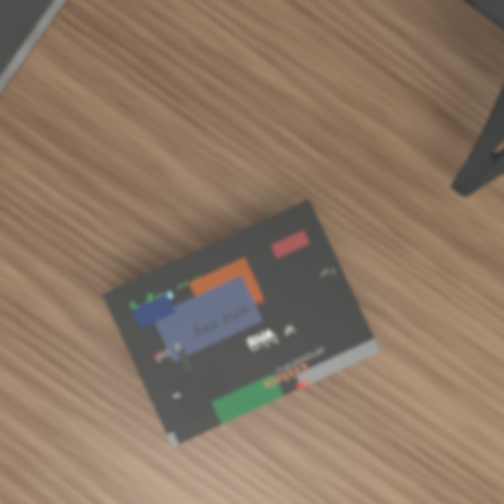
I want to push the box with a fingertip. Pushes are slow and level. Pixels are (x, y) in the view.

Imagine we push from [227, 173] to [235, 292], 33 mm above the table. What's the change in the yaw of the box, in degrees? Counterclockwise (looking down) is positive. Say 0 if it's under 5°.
0
